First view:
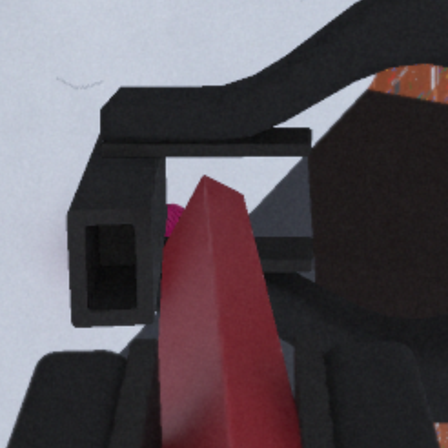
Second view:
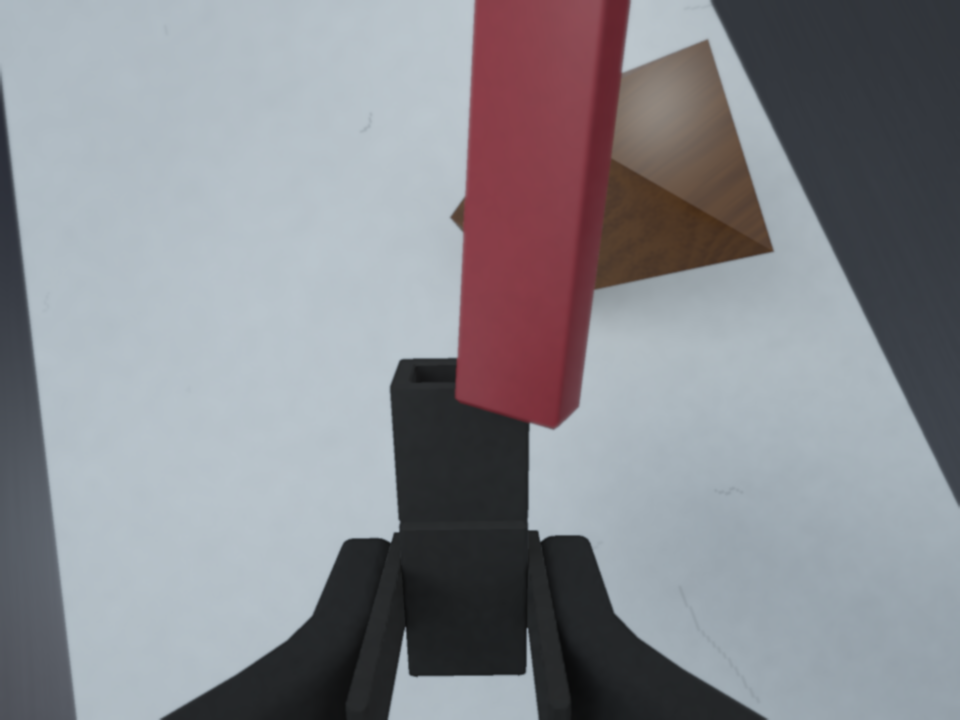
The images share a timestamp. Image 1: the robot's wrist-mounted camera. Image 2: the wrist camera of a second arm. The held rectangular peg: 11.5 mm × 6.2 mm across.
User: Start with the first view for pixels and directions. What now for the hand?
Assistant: Swing the held rectangular peg's tail end 4° farther from the camera, pivoting on its leading end. Twist it 30° counterclockwise, as seen from its tail end. Shift the held rectangular peg 11 mm left and 8 mm farther from the camera. Then slide it straight in.
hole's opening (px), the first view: x=110, y=268
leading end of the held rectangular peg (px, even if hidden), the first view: x=203, y=221
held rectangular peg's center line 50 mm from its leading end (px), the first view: x=216, y=368
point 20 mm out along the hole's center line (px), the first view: x=94, y=332
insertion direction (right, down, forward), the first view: [-0.07, -0.15, 0.99]
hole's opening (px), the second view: x=460, y=371
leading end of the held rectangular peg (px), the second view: x=516, y=407
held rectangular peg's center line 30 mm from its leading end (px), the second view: x=544, y=90
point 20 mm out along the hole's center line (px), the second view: x=456, y=204
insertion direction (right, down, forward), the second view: [0.01, 0.95, 0.32]
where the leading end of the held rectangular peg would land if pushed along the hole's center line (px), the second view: x=516, y=412
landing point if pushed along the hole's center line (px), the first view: x=203, y=220
